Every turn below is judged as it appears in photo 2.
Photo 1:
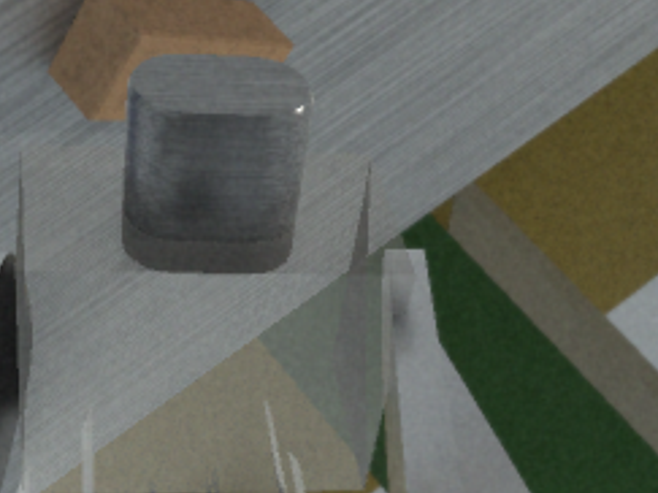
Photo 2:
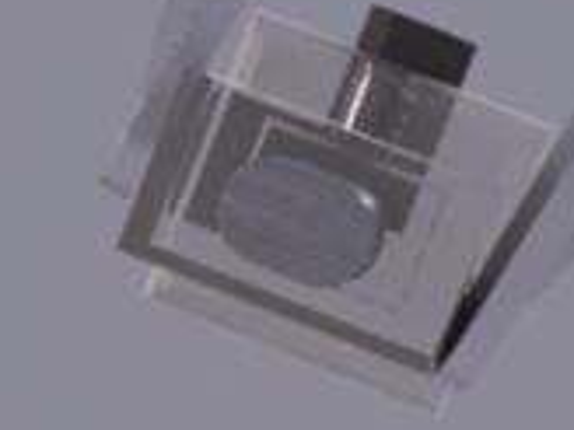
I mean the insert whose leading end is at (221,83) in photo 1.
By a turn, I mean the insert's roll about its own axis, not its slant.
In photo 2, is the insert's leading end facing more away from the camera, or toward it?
toward

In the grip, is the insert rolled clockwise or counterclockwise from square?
counterclockwise
